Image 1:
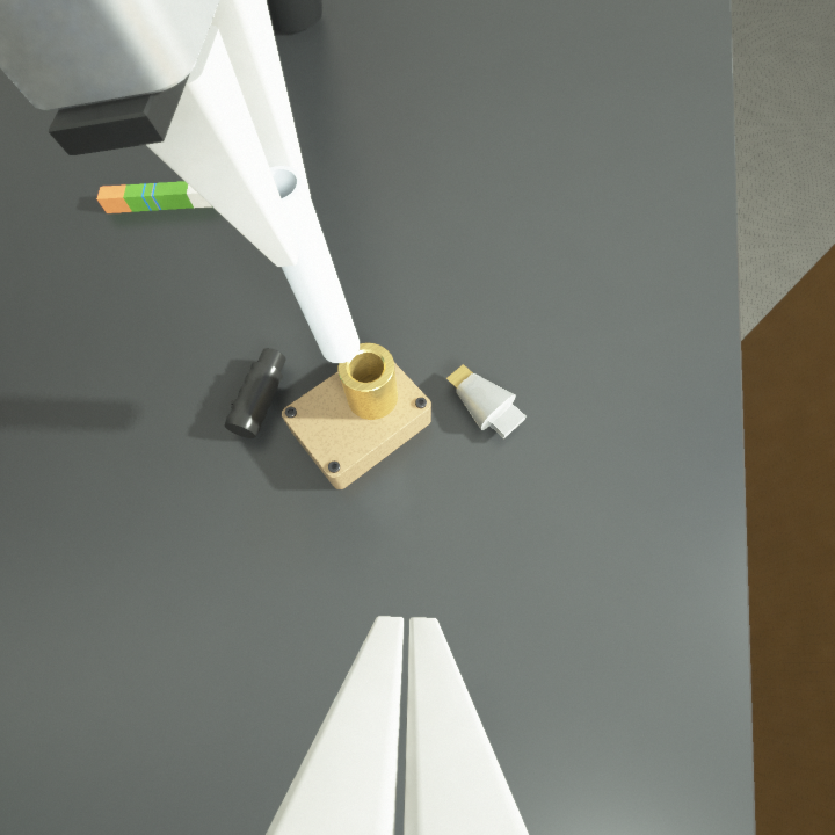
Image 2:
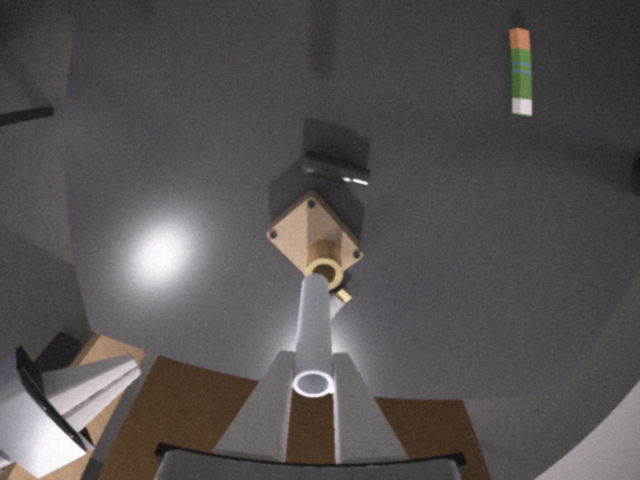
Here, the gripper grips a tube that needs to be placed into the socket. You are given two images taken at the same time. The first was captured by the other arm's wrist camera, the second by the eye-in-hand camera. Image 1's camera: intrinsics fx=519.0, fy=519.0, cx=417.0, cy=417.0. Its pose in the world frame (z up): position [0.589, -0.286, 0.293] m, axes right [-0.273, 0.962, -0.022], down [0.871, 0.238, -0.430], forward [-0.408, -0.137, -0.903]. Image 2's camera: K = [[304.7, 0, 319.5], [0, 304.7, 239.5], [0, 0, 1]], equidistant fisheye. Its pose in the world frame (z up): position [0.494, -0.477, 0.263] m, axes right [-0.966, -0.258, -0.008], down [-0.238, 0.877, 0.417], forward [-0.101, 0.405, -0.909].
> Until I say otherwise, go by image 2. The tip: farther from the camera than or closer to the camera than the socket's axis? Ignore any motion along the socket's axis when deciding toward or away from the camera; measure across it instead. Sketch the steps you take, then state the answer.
Image 2: tip at (315, 285), socket at (324, 274)
Image 1: tip at (340, 346), socket at (366, 366)
Let g be the gap along the axis, d the offset away from image 2's camera, and s the offset to the right in image 2
s ≈ -6.4 mm
In image 2 it looks 7.2 mm out along the axis: 0.52 g + 0.85 d + 0.02 s = 7.2
In image 1 it looks 11.4 mm out along the axis: 0.53 g - 0.21 d + 0.82 s = 11.4
Solving: g = 28.0 mm, d = -8.5 mm
Answer: Closer
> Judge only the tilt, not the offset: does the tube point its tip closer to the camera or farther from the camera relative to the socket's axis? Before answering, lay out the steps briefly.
If it were straight, the tube would be seen about 33° from end-on
It's seen about 29° from end-on
Its back end leans 33 - 29 = 4° closer to the camera, so its tip points farther from the camera
Answer: Farther
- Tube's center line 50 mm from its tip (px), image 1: (311, 274)
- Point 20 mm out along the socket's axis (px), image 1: (361, 345)
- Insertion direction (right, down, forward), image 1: [0.02, 0.43, 0.90]
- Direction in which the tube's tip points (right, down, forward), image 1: [0.09, 0.44, 0.89]
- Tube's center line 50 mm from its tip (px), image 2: (314, 329)
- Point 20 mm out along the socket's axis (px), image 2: (324, 289)
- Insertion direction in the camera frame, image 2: [0.01, -0.42, 0.91]
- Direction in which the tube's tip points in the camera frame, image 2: [0.00, -0.35, 0.94]
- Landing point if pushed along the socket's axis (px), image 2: (316, 265)
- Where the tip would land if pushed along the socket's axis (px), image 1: (349, 376)
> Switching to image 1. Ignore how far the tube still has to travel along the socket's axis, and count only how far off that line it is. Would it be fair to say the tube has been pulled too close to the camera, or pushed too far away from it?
pulled
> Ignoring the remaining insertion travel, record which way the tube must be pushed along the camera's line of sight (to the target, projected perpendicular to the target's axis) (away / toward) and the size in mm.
Away, 3.7 mm
